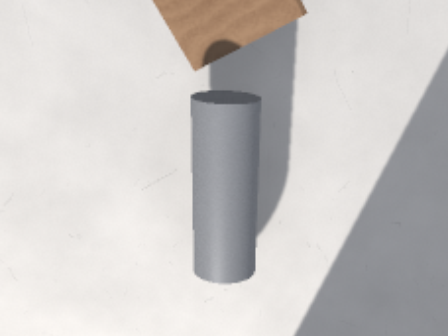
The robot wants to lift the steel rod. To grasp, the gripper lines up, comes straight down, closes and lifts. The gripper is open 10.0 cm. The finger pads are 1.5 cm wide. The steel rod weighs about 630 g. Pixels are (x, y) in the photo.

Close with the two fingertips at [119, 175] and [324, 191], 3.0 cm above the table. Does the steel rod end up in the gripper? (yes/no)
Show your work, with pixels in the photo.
Way in: clear.
The fingers overlap it by 0.3 cm from their tips.
They meet a corner or a slope.
That's too steep for friction to hold.
Answer: no
